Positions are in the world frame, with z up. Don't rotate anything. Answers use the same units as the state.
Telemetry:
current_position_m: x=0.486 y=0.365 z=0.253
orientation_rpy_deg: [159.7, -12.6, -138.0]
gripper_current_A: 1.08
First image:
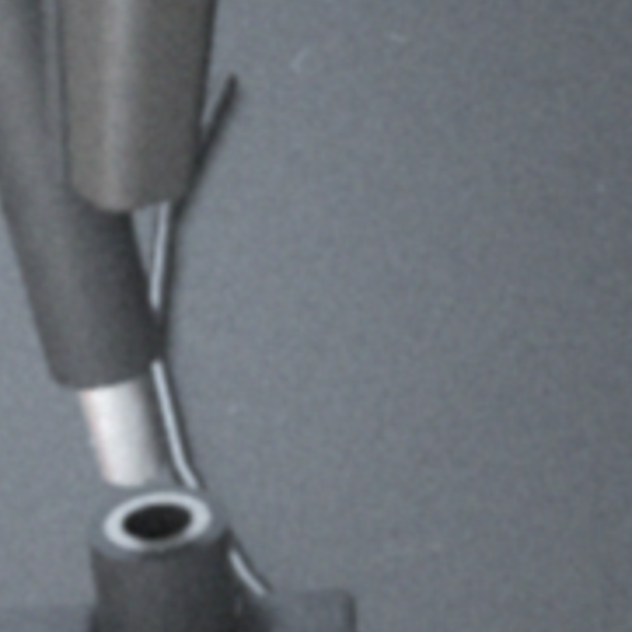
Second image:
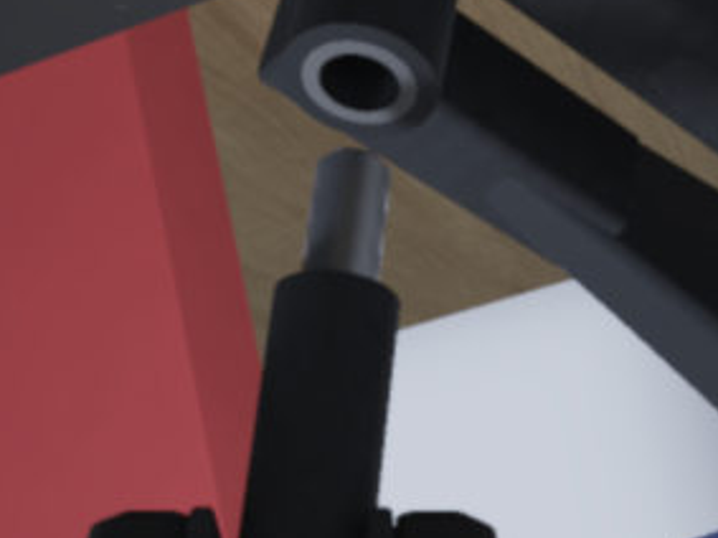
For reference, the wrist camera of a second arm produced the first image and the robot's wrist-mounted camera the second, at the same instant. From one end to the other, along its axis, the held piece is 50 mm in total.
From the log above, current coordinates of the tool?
x=0.486 y=0.365 z=0.253
